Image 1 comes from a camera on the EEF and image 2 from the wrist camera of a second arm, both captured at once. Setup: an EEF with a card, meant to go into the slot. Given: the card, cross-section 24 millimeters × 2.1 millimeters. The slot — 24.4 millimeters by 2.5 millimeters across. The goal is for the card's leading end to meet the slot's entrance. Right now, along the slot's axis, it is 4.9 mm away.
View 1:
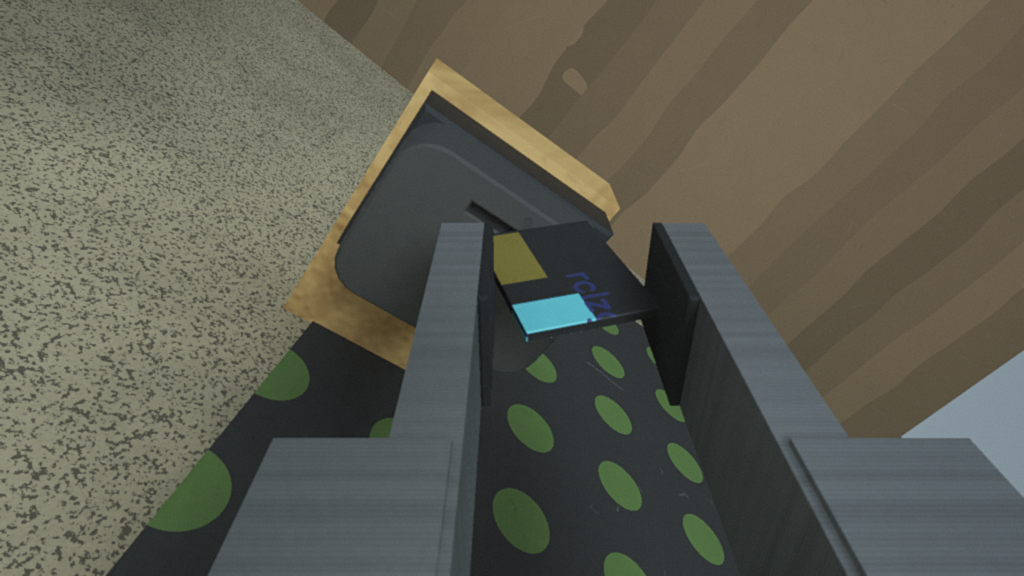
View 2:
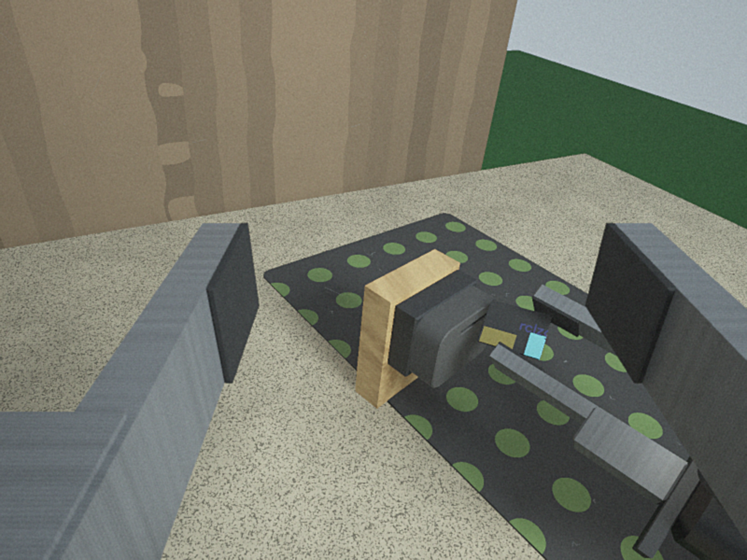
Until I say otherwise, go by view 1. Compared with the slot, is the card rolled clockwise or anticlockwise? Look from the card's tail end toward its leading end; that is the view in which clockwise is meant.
Anticlockwise

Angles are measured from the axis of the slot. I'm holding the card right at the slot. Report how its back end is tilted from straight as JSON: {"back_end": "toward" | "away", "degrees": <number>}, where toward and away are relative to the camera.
{"back_end": "away", "degrees": 6}

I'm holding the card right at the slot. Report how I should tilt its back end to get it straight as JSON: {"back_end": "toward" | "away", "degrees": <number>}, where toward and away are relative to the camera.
{"back_end": "toward", "degrees": 6}

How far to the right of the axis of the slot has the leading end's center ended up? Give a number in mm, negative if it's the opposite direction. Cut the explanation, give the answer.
3.5

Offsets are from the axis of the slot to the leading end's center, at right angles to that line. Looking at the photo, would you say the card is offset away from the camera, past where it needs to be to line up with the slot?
No

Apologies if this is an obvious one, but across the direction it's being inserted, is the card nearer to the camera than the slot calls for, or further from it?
nearer

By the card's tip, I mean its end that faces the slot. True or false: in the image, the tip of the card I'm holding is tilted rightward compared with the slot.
False
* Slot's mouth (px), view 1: [515, 237]
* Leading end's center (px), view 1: [532, 232]
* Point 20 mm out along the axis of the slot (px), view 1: [517, 283]
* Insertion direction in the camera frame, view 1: [-0.01, -0.50, 0.86]
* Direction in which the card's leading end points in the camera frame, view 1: [-0.30, -0.55, 0.78]
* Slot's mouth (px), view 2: [474, 323]
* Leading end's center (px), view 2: [484, 320]
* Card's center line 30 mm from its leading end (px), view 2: [542, 336]
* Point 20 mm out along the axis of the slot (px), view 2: [506, 342]
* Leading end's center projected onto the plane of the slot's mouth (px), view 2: [476, 315]
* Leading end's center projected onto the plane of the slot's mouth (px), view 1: [531, 222]

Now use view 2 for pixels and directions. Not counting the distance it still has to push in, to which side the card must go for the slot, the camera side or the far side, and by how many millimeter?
To the far side, 2.7 mm.

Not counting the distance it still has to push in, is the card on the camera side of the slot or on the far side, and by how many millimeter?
On the camera side, 2.7 mm.
